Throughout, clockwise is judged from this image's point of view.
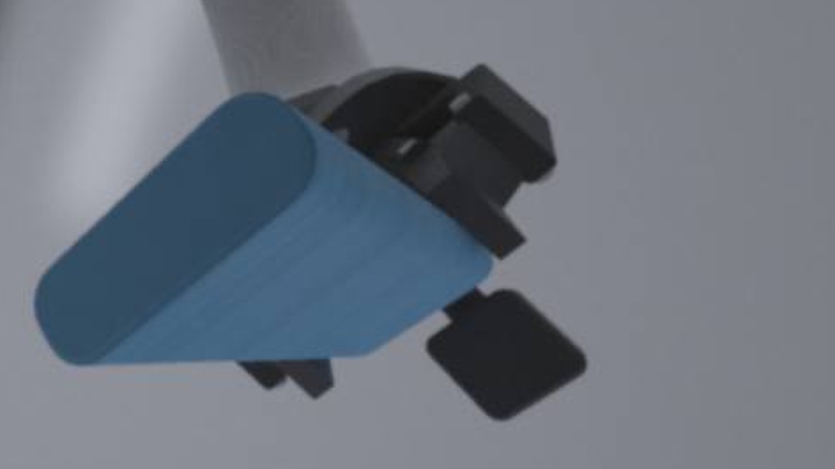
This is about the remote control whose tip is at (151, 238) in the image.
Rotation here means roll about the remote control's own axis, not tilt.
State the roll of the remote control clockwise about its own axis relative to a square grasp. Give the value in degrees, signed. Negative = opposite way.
+4
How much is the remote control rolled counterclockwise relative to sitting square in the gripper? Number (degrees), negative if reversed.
-4
